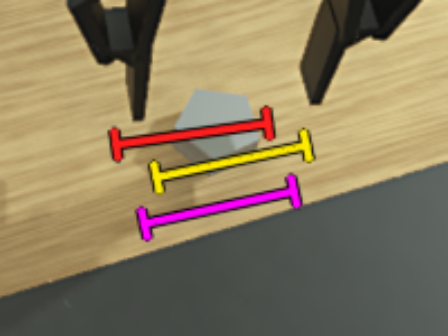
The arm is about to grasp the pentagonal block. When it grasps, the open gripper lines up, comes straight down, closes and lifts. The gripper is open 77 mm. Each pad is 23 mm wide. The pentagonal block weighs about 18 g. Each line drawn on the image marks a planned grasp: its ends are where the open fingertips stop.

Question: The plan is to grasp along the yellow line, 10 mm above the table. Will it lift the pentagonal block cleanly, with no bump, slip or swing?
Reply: Yes.
